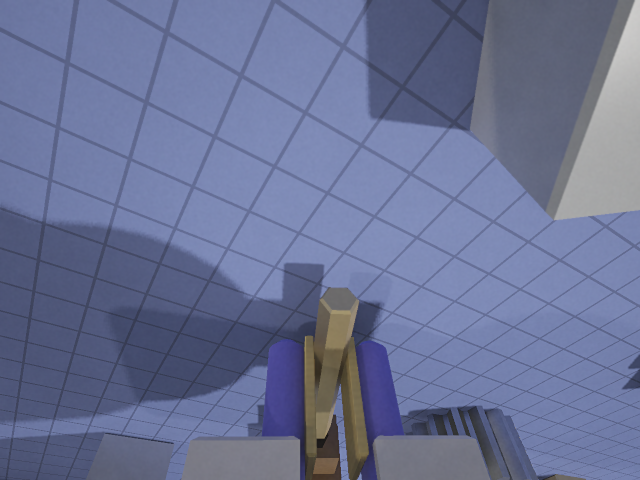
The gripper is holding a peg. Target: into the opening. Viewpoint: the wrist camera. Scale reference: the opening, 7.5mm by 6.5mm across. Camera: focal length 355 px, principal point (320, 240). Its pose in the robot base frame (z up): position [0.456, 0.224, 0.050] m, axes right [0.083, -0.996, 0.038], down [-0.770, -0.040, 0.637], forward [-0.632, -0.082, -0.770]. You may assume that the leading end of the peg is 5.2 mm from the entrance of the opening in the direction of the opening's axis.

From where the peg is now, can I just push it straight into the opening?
Yes. It's lined up and straight, so slide it straight in.
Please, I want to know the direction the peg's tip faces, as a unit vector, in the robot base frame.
[-1.00, 0.00, 0.00]
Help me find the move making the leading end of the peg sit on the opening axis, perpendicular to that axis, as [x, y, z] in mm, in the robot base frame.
[0.0, 0.1, 0.0]
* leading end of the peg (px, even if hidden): (317, 427)
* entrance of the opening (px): (315, 435)
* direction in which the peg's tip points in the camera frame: [-0.08, 0.77, 0.63]
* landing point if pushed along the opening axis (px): (315, 435)
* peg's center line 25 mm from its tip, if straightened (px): (325, 378)
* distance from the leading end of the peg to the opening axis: 0 mm
